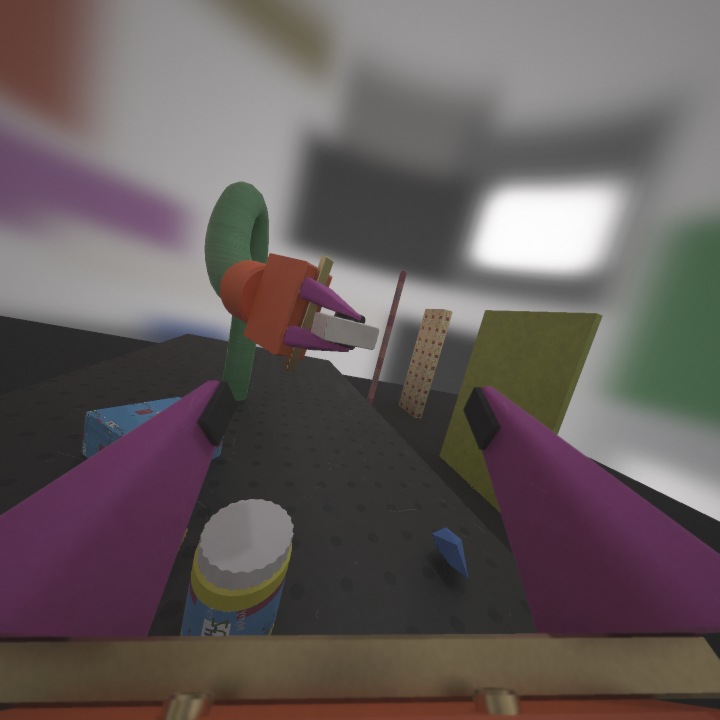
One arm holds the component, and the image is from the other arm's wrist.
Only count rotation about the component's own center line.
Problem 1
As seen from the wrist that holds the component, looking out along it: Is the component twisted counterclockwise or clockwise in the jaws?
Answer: clockwise
